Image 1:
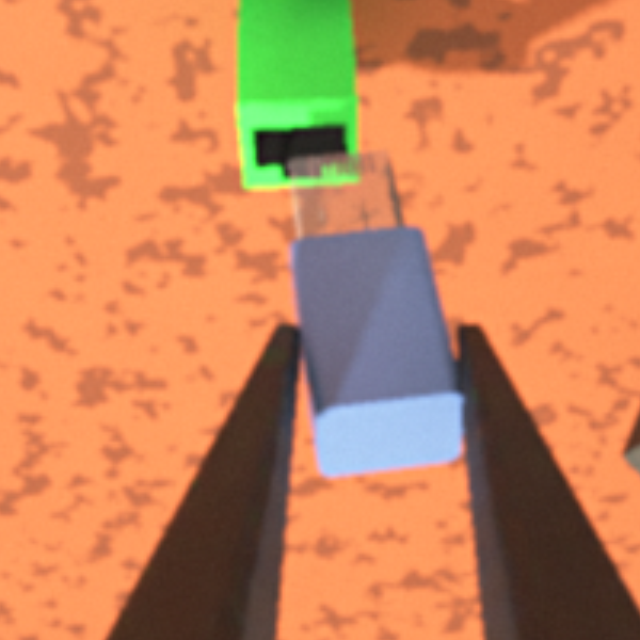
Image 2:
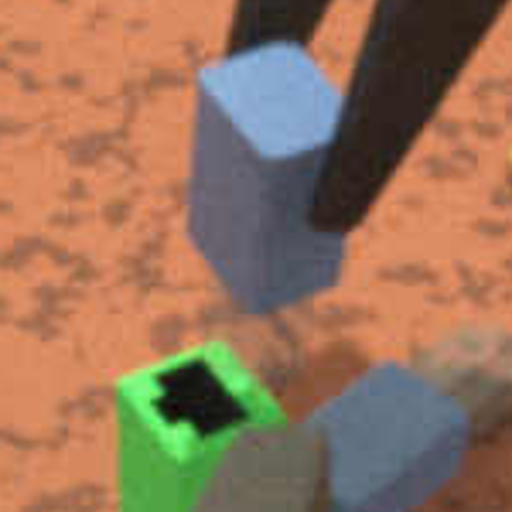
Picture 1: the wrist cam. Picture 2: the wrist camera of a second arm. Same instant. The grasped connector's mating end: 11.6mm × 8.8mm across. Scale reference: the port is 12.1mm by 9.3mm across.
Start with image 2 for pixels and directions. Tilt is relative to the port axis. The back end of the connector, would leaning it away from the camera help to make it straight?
Yes
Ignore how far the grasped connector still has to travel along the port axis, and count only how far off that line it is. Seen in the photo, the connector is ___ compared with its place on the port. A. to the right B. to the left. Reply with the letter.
A
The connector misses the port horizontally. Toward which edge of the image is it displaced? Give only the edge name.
right
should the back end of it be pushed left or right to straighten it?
left
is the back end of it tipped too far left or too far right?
right
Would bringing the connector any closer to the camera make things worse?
Yes
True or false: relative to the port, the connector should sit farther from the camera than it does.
True
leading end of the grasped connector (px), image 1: [339, 173]
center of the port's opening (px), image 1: [300, 146]
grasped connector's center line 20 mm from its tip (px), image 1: [363, 299]
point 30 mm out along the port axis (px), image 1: [306, 329]
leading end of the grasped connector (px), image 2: [253, 350]
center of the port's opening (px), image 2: [200, 396]
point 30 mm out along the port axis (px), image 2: [203, 201]
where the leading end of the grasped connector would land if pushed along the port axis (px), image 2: [251, 409]
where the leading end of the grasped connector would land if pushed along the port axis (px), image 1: [336, 120]
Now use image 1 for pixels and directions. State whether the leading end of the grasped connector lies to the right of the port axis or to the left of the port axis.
right
